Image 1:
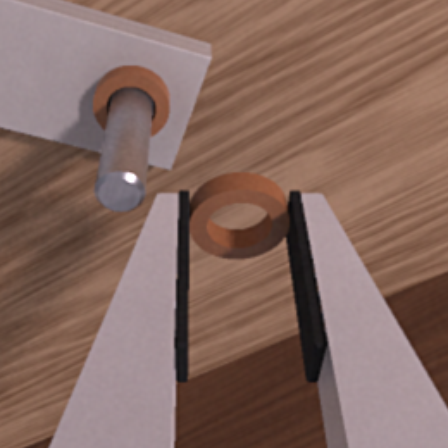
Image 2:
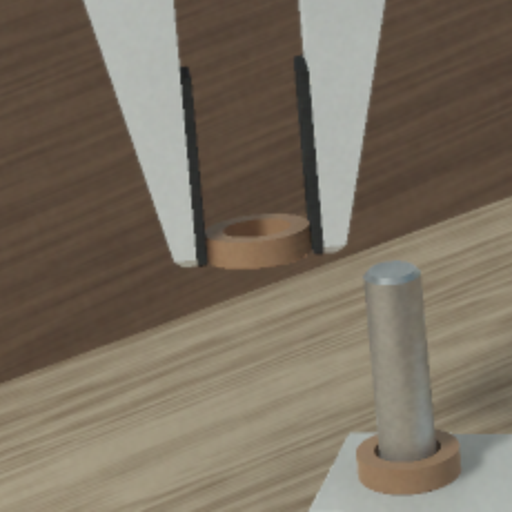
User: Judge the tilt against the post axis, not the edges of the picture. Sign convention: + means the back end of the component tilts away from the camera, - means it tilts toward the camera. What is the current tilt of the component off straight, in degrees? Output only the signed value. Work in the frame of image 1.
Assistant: +5.4

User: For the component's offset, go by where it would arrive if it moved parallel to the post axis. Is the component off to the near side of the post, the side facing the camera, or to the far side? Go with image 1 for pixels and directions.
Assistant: near

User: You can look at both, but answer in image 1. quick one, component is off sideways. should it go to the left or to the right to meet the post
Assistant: to the left
